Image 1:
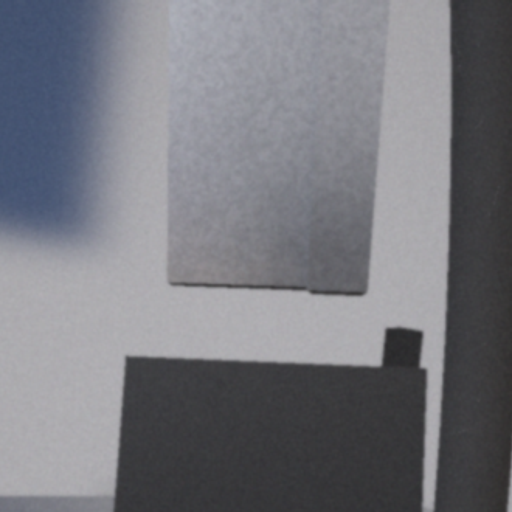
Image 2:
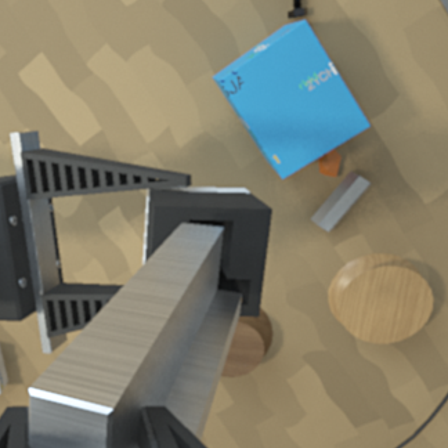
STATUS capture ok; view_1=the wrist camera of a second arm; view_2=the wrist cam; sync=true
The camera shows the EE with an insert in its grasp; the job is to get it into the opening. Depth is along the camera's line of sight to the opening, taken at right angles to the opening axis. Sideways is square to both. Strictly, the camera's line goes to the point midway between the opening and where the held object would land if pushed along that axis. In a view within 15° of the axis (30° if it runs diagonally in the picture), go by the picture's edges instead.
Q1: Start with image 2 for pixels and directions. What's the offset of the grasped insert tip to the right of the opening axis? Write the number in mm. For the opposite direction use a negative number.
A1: -4.1
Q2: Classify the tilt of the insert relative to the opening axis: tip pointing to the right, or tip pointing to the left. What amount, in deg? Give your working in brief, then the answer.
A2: Tip at (198, 267)
50 mm back along its center line: (171, 312)
If it were straight, that would be at (221, 316)
The difference has a component of 43.7 px to the left
At about 3.26 px/mm, that's 43.7 / 3.26 = 13.4 mm
Its tail end leans asin(13.4 / 50) = 16° that way, so its tip points to the right
Final answer: 16° right
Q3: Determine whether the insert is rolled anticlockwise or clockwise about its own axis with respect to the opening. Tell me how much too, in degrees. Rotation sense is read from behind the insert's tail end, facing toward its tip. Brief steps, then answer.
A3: Across its tip, its midline runs from (157, 261) to (242, 273)
Matched to the opening, that would run from (157, 262) to (242, 273)
So it's rolled about 1° clockwise
Final answer: 1° clockwise
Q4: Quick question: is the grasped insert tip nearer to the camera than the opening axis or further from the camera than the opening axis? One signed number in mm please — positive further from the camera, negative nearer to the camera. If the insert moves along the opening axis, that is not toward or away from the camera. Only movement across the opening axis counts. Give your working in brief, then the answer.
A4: Image 2: tip at (198, 267), opening at (207, 262)
Image 1: tip at (267, 287), opening at (279, 378)
Let g be the gap along the axis, d the offset away from image 2's camera, and s the offset to the right in image 2
s ≈ -4.1 mm
In image 2 it looks 0.1 mm out along the axis: 0.33 g + 0.94 d + 0.02 s = 0.1
In image 1 it looks 16.9 mm out along the axis: 0.99 g - 0.05 d - 0.1 s = 16.9
Solving: g = 16.4 mm, d = -5.6 mm
Final answer: -5.6
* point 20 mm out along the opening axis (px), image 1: (284, 277)
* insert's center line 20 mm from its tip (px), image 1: (272, 174)
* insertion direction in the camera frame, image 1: [-0.06, 0.99, -0.09]
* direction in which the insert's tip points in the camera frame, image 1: [-0.03, 0.98, 0.22]
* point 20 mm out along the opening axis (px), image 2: (215, 277)
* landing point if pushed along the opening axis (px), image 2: (193, 255)
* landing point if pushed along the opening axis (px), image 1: (262, 374)
